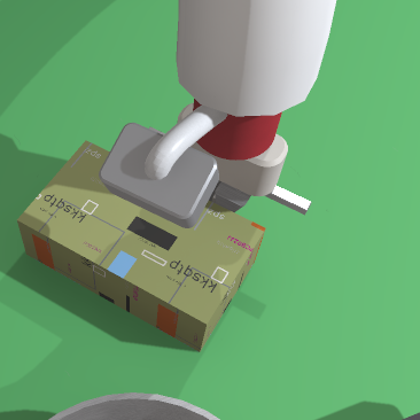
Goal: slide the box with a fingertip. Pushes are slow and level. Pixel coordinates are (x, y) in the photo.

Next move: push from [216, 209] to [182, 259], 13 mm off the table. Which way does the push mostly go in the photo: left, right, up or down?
down

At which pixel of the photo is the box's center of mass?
[140, 241]

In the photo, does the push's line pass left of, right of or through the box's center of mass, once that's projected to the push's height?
Right of it

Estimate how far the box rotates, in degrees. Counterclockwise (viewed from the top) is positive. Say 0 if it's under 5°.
-18
